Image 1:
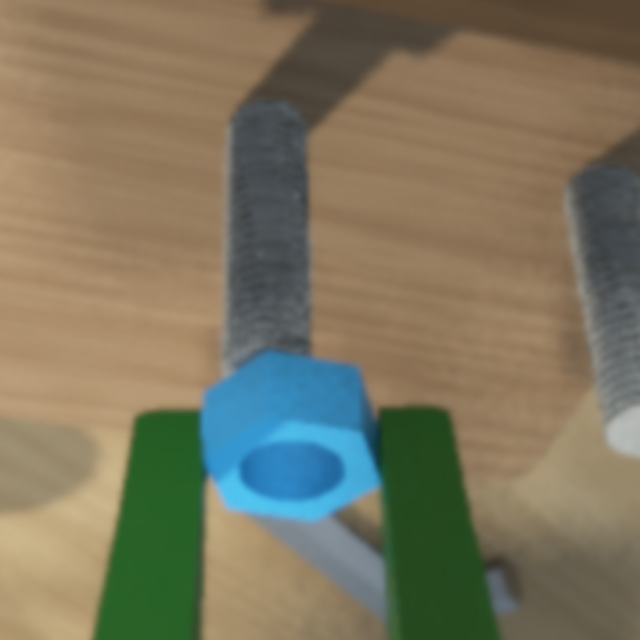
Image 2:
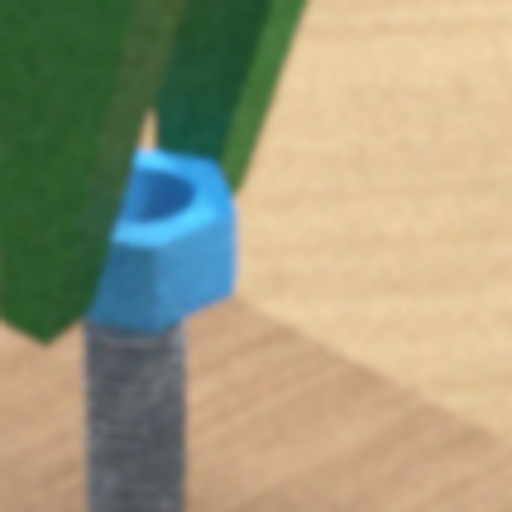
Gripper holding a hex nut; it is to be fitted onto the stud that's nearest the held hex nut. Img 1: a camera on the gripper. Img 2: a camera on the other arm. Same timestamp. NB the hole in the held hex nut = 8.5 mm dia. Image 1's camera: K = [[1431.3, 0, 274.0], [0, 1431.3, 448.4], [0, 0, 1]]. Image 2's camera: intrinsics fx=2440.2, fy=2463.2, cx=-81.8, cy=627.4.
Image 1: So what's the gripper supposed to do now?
Move the hex nut 2.0 mm to the left and 1.5 mm further from the camera. Then slide it straight on.
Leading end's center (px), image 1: [291, 403]
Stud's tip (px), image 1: [266, 375]
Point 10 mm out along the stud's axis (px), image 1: [267, 472]
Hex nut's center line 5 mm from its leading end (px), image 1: [291, 453]
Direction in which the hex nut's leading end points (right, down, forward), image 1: [0.00, -0.81, 0.58]
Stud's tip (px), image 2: [133, 315]
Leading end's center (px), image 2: [135, 281]
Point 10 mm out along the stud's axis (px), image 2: [133, 191]
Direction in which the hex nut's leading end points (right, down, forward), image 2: [0.06, 0.79, 0.61]
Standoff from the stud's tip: 4.2 mm
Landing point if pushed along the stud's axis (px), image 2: [135, 332]
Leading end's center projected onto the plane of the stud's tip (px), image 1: [290, 364]
